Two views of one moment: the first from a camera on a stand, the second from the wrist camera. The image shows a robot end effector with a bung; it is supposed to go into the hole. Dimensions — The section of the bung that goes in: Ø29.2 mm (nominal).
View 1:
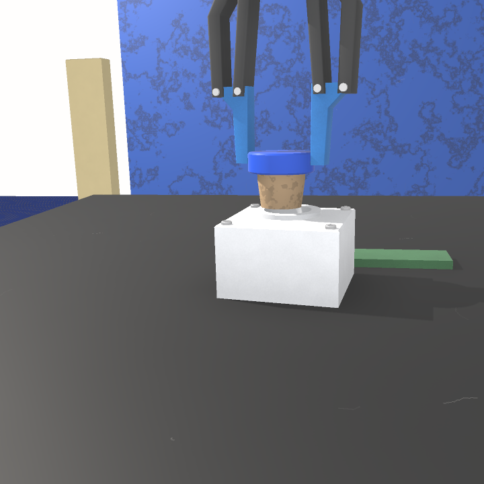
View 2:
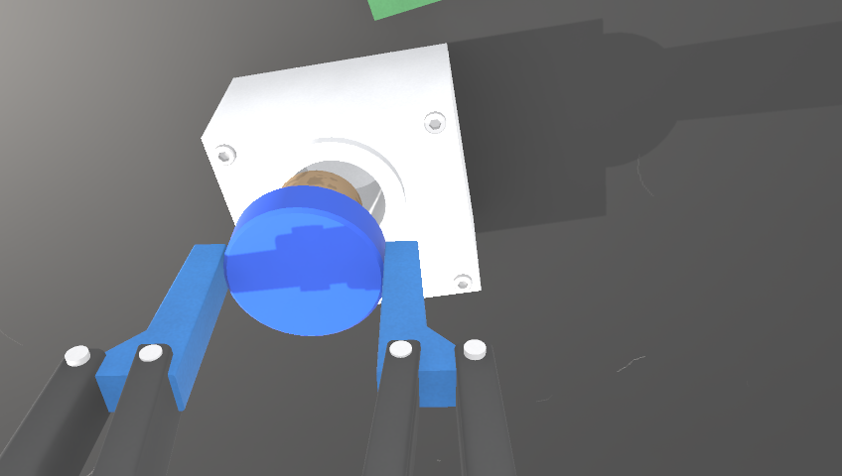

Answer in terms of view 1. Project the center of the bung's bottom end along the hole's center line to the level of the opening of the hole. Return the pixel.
x=281, y=209
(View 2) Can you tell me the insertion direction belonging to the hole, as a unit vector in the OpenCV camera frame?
[0.00, -0.59, 0.81]
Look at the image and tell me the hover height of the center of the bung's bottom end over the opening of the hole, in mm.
1.7 mm
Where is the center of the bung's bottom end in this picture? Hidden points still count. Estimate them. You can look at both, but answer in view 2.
x=319, y=208
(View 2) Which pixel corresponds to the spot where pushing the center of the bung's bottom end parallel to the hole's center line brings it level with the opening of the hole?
x=320, y=205
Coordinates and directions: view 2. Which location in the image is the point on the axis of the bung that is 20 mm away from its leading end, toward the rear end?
x=311, y=247
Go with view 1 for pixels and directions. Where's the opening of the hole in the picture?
x=287, y=209
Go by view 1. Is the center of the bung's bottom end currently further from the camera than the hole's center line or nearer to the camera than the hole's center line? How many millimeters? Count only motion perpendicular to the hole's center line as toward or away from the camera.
further, 1.5 mm
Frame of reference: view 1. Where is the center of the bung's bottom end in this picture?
x=281, y=206
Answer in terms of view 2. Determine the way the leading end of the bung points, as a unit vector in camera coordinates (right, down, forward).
[-0.01, -0.57, 0.82]
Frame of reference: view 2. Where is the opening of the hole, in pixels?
x=335, y=204
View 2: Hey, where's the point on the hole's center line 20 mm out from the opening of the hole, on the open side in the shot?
x=328, y=244
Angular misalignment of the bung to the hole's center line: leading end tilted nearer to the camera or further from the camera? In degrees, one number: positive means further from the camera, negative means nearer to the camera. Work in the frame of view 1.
-1
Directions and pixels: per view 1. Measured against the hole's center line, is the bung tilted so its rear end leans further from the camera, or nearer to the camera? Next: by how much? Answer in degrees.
further, 1°
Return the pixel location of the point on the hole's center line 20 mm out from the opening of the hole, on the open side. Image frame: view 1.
x=287, y=177
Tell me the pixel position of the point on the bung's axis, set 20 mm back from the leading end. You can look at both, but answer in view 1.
x=281, y=174
